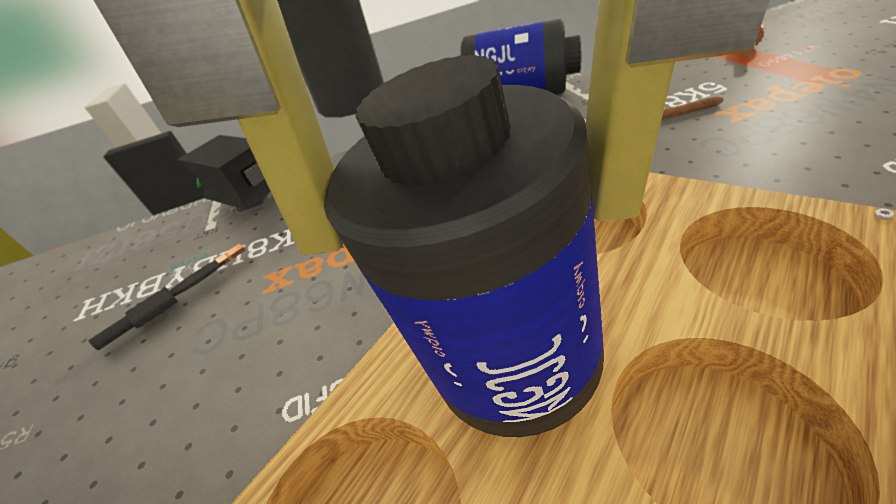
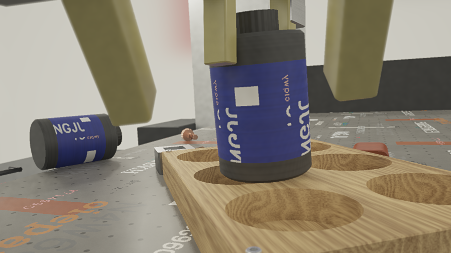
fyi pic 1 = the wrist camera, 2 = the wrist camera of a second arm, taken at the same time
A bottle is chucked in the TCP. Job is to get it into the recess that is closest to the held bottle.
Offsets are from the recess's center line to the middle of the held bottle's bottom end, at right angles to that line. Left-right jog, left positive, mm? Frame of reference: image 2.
15.2 mm
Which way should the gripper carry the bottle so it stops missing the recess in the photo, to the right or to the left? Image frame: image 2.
It should carry it to the left.
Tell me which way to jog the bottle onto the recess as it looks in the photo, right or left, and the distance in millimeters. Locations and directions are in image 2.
Left, 15.2 millimeters
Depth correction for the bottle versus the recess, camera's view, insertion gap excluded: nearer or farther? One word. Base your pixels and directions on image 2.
farther
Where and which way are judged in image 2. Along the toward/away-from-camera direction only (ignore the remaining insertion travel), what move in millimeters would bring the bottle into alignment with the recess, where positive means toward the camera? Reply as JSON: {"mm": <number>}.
{"mm": -3.3}
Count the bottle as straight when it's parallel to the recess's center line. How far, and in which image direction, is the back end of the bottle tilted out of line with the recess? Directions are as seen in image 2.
2° to the left
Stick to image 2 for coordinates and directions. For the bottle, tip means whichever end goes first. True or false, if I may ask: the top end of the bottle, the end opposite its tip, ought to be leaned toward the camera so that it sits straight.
False
